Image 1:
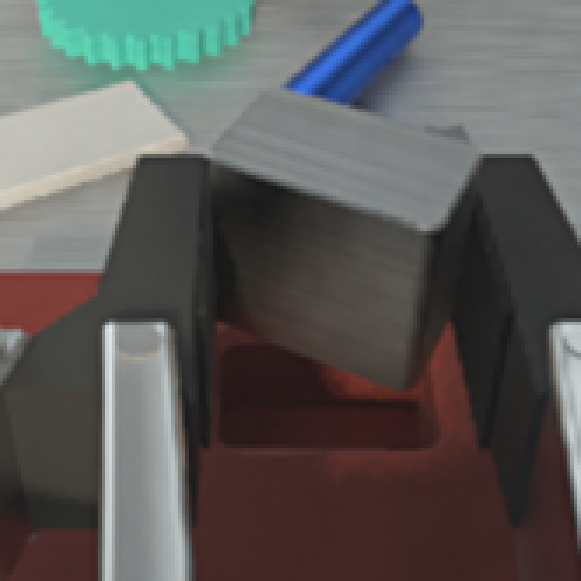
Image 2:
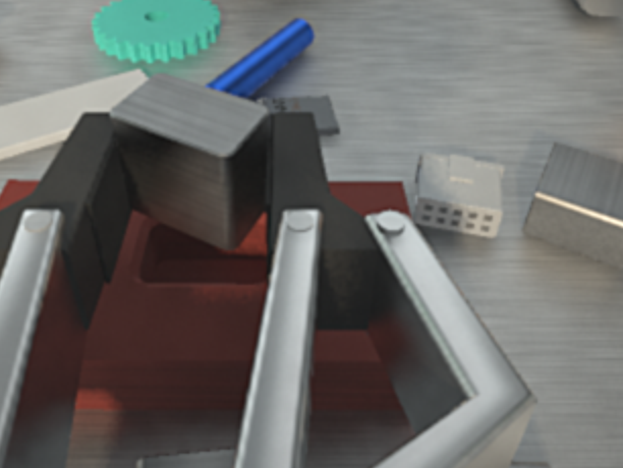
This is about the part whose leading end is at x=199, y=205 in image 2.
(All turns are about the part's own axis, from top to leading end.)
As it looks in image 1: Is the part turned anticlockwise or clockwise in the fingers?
Clockwise
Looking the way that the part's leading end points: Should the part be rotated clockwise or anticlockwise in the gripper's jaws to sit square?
Anticlockwise
